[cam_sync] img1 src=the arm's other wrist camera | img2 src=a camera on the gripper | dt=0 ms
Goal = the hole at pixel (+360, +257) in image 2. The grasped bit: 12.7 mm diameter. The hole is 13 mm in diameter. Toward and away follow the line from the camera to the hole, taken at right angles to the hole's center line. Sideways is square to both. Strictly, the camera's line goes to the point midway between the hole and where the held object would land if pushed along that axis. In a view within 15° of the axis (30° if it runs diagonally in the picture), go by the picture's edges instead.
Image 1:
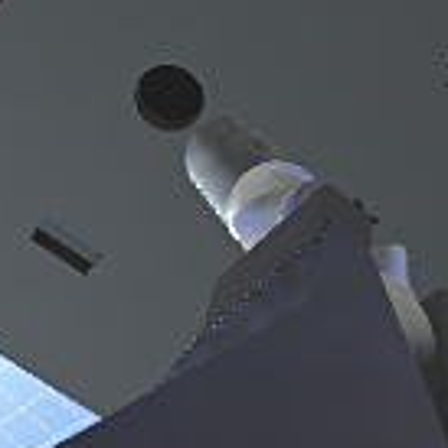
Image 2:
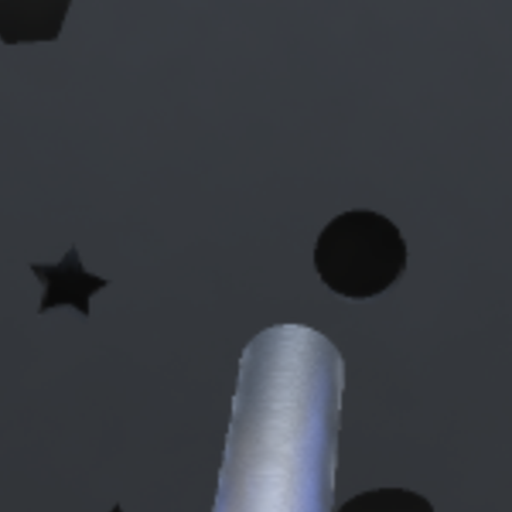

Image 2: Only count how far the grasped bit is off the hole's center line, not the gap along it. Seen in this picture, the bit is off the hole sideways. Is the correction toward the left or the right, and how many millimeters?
Toward the right, 10.0 mm
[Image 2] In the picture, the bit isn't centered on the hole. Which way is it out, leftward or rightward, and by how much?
Leftward, 10.0 mm
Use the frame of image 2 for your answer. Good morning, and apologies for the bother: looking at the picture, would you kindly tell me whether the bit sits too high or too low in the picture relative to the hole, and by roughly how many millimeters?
Too low, by 9.4 mm
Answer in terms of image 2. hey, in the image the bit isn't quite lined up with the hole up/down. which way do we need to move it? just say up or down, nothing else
up
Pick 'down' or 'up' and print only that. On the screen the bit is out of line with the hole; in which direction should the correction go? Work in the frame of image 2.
up
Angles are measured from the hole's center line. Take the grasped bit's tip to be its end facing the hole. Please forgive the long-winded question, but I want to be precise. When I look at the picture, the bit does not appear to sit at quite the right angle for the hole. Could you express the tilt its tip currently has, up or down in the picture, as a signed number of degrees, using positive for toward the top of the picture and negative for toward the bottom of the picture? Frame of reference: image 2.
+21°
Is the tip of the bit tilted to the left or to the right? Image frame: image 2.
The tip is tilted to the right.
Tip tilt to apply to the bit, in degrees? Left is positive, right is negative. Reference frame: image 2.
+5°
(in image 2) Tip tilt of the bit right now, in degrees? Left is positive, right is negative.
-5°
